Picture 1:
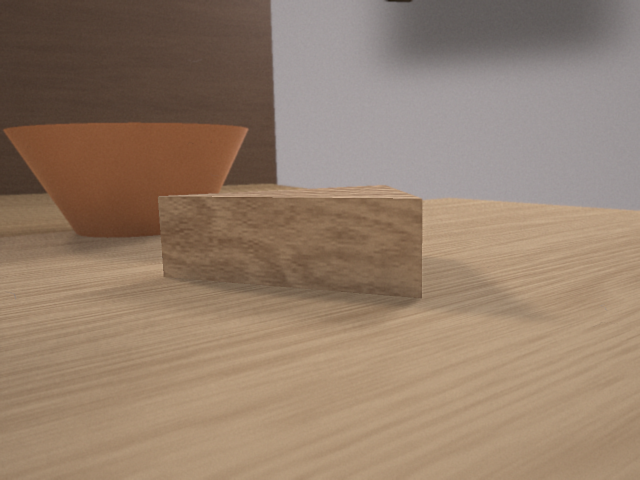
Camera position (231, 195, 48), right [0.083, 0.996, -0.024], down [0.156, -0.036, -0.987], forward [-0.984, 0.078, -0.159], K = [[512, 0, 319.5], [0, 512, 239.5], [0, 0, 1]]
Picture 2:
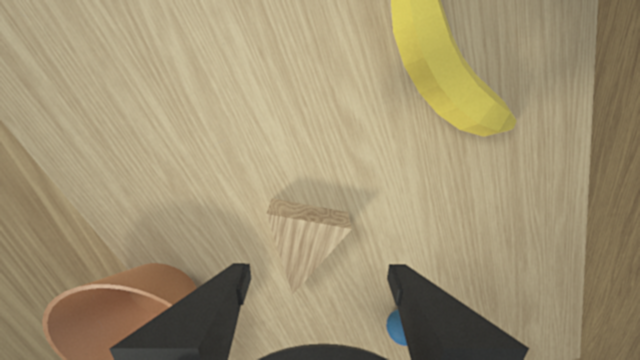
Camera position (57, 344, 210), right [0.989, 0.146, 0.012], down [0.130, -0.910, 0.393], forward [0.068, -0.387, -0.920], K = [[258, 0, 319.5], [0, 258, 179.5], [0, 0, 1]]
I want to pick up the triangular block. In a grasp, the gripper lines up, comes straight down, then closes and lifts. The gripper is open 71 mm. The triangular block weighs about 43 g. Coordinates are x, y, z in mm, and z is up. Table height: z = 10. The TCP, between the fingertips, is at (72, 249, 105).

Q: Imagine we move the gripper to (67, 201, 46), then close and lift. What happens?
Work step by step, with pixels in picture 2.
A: Open fingertips: (259, 263) and (348, 263)
Their height above the table: 36 mm
Way in: clear.
Between the pads: nothing. They close 9 mm short of it.
Answer: The fingers miss it, and close on air.

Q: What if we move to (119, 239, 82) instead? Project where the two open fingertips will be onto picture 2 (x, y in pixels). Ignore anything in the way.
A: (335, 264) and (448, 264)

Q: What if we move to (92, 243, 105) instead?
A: (289, 283) and (422, 283)

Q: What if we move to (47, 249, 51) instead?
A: (234, 212) and (335, 212)

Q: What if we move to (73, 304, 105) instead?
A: (259, 172) and (421, 174)
